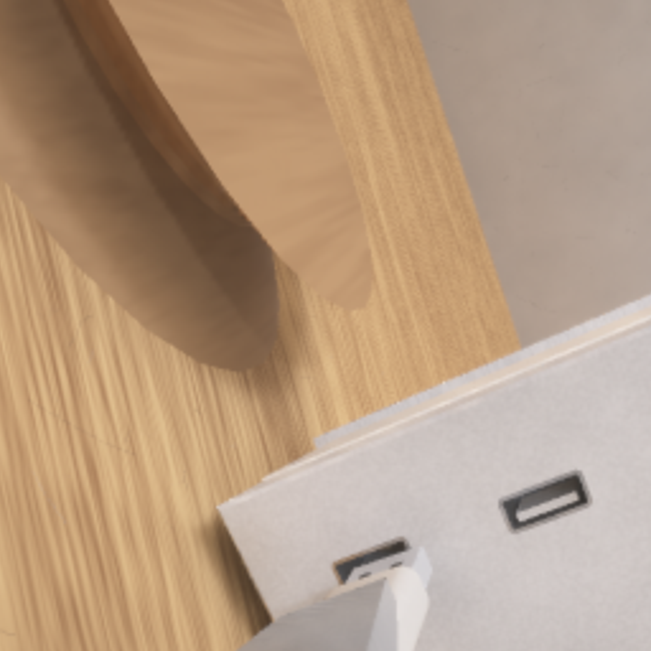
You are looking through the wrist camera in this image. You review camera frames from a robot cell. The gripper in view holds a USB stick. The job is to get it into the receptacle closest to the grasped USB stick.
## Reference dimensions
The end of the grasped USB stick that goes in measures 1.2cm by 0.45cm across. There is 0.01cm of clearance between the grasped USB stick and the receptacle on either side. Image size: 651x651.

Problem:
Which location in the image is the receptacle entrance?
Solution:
(374, 566)
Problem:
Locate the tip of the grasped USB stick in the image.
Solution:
(393, 569)
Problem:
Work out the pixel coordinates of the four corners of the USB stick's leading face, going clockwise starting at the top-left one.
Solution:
(353, 568), (422, 544), (433, 570), (364, 593)
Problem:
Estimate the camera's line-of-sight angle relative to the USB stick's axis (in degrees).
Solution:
24°
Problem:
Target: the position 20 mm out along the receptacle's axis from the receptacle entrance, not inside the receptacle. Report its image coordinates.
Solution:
(339, 608)
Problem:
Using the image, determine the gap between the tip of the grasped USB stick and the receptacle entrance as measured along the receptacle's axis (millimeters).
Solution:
1 mm
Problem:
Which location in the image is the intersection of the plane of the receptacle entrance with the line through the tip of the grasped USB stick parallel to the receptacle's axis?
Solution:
(395, 566)
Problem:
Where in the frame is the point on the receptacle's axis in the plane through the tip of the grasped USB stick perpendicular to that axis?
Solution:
(372, 568)
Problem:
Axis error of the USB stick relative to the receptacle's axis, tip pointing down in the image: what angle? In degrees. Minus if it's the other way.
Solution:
-5
